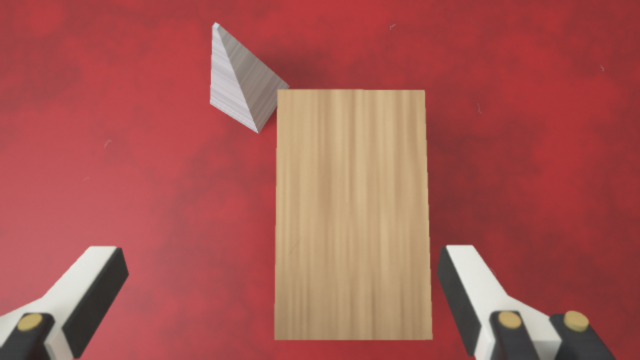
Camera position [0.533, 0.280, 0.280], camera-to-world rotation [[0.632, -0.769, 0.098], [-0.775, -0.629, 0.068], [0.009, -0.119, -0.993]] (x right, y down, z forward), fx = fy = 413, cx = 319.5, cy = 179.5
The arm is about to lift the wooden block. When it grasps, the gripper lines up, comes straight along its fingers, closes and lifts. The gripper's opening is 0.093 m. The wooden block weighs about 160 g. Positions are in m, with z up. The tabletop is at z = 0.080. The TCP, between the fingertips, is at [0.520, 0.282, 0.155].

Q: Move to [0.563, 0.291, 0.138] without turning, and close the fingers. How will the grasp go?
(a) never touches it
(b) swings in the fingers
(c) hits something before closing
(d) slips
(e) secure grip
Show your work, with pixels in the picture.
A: Open fingertips: [212, 144] and [477, 144]
Their height above the table: 0.058 m
Way in: clear.
The fingers overlap it by 0.010 m from their tips.
Width at the pads: 0.050 m
Once gripped, the pads press on it head-on.
Weight: about 160 g
Center of mass: [345, 213]
The pads can hold that.
Answer: e
